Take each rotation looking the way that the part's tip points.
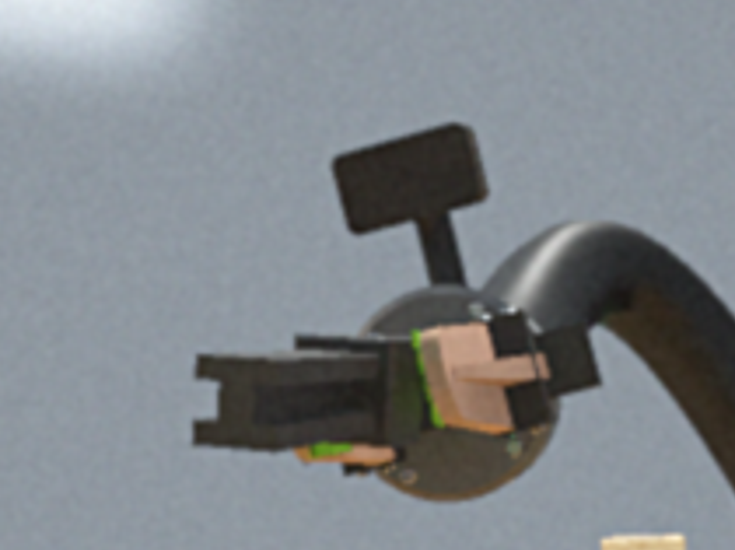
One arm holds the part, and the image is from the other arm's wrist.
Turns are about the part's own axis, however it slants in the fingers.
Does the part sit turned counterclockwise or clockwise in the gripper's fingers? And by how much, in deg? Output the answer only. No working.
18.6° counterclockwise
